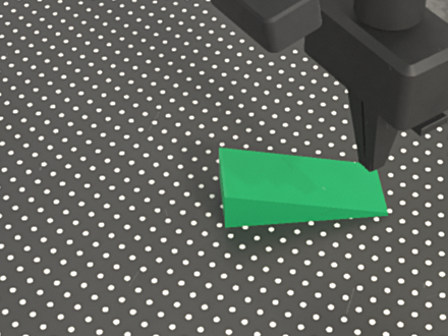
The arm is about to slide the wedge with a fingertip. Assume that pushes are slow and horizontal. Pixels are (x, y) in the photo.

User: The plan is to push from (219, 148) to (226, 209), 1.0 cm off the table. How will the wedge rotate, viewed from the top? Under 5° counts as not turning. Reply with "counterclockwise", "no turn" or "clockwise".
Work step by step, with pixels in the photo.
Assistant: In the photo, it goes mostly down.
The center of mass is at (280, 188).
The push's line passes left of the center of mass.
Pushing down, left of the center of mass, turns it counterclockwise.
Answer: counterclockwise
